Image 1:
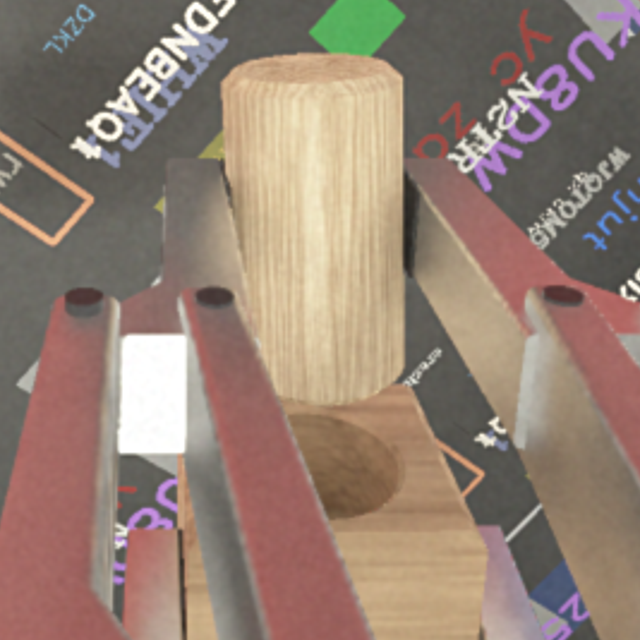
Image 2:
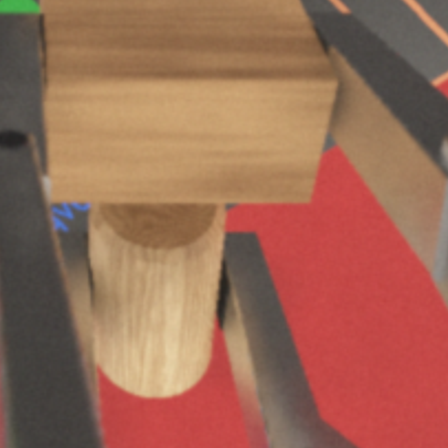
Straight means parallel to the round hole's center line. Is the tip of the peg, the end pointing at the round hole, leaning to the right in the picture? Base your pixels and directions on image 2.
No
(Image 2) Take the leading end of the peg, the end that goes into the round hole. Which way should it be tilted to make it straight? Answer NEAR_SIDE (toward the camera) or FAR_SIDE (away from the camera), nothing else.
FAR_SIDE
